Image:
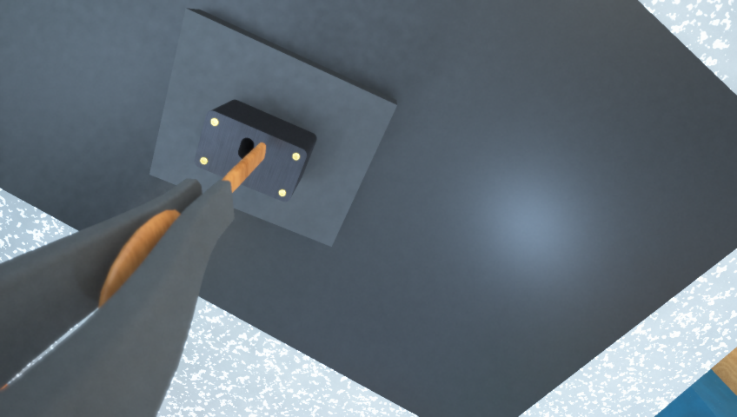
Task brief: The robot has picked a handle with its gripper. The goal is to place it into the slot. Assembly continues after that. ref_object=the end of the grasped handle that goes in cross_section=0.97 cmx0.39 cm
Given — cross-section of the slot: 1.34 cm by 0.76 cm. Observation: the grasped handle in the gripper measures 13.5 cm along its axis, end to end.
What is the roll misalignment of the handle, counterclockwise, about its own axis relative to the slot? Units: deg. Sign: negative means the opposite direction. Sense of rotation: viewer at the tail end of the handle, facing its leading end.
11
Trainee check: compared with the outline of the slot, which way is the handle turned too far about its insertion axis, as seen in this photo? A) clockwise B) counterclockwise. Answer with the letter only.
B
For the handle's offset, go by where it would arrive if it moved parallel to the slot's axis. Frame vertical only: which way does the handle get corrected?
Toward the bottom
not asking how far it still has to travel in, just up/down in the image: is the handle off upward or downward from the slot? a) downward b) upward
b
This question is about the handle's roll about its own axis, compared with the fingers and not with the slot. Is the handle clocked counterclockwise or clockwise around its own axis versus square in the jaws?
clockwise
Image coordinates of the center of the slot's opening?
(246, 148)
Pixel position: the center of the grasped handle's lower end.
(263, 149)
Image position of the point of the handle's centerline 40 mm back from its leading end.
(238, 174)
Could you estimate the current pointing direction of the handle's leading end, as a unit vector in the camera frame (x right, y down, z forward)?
[0.04, -0.41, 0.91]
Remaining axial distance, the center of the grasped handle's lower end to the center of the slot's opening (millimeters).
10.5 mm
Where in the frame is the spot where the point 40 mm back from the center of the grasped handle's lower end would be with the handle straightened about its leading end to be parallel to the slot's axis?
(238, 174)
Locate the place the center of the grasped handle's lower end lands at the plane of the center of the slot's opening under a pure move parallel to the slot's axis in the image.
(268, 143)
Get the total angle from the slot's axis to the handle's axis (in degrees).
0°
